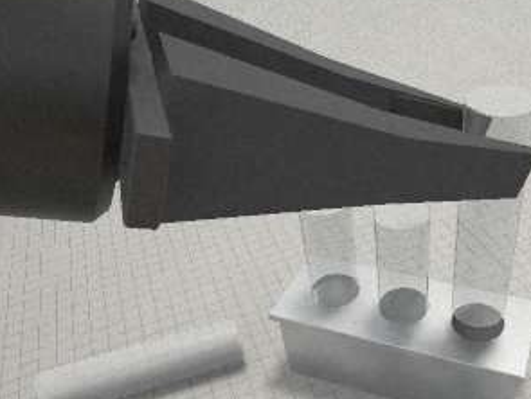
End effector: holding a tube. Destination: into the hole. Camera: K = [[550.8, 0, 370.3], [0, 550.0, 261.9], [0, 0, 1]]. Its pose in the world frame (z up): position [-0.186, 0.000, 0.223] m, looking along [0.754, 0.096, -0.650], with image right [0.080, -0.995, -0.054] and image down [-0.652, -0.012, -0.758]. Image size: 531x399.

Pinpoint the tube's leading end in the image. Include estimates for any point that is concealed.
(477, 308)
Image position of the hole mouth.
(477, 321)
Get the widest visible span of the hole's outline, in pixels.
54
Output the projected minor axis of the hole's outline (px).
38
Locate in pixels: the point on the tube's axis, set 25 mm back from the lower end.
(482, 265)
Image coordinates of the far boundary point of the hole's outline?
(479, 303)
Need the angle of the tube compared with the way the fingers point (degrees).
66
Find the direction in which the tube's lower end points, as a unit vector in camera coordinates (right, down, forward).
[0.05, 0.75, 0.66]
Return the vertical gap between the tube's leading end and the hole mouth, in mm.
9.4
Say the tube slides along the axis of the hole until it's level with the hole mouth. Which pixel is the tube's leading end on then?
(476, 323)
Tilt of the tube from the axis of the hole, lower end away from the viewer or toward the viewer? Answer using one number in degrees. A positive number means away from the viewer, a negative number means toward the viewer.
1
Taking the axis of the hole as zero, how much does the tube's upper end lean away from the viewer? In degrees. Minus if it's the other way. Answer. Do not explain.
-1
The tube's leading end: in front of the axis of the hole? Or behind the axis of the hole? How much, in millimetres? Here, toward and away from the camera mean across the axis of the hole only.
1.5 mm in front
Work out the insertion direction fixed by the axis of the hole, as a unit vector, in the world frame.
[0.00, 0.00, -1.00]
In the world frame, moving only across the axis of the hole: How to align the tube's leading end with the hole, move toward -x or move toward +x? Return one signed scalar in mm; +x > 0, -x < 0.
1.4
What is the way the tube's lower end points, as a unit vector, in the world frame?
[0.01, 0.00, -1.00]
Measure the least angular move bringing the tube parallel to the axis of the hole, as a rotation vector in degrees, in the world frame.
[0, 1, 0]
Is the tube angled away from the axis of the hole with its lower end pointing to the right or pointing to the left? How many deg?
0°
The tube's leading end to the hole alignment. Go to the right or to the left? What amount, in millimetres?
0.5 mm right
